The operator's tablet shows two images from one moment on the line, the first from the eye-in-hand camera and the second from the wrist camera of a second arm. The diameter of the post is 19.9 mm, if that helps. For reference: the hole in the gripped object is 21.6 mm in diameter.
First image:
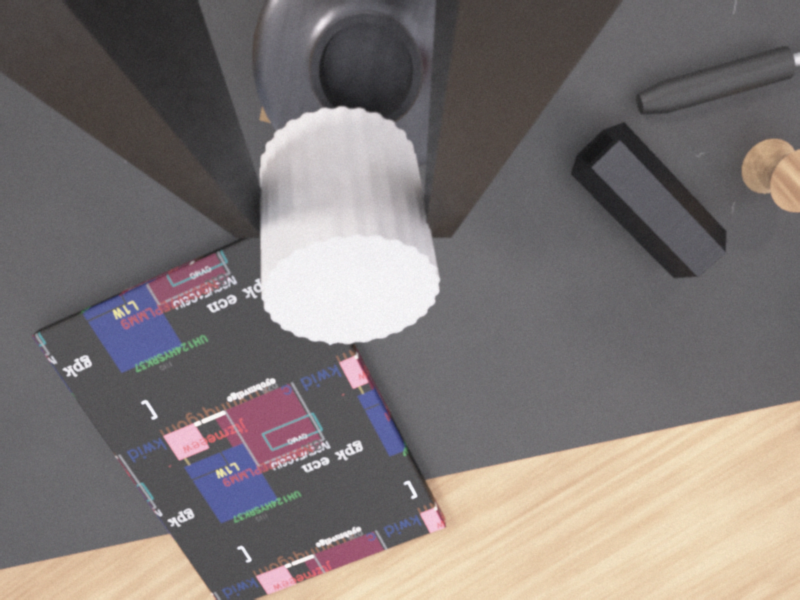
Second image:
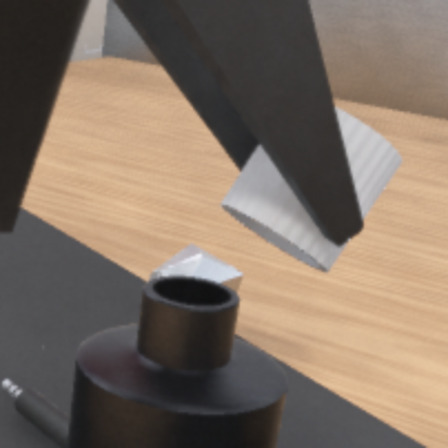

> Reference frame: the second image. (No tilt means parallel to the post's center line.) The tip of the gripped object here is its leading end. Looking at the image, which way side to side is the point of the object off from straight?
Left

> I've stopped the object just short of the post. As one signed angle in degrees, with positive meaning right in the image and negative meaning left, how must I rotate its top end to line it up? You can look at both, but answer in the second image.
-25°

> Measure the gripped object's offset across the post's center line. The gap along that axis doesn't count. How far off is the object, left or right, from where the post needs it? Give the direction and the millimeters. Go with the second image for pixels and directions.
15 mm right

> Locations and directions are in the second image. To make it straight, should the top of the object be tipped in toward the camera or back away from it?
It should be tipped 22 degrees in toward the camera.
